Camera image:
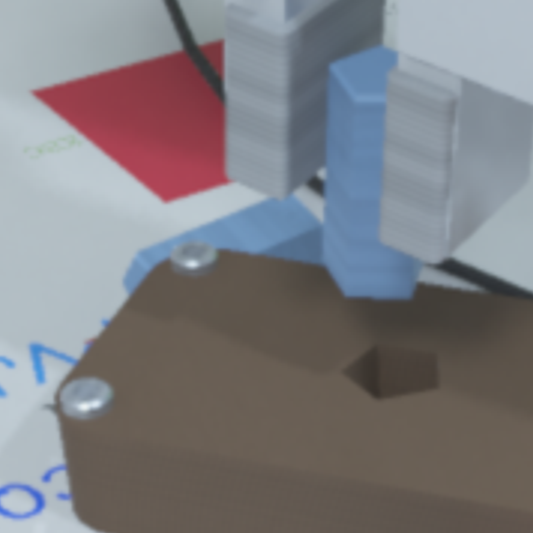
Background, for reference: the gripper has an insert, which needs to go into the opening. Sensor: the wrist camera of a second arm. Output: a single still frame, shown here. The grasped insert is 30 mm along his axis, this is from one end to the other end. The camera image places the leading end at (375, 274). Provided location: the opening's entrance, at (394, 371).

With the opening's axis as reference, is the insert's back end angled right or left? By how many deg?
right, 4°
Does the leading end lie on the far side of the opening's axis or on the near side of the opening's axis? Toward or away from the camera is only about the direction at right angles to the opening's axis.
far side
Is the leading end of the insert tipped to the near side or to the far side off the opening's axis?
far side
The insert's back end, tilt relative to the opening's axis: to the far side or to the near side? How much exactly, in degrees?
near side, 5°
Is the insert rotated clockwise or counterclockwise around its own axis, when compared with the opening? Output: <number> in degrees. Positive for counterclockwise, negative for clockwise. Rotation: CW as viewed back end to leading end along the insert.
-13
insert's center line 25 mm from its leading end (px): (383, 107)
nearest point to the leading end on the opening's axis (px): (391, 296)
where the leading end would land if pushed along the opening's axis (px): (377, 349)
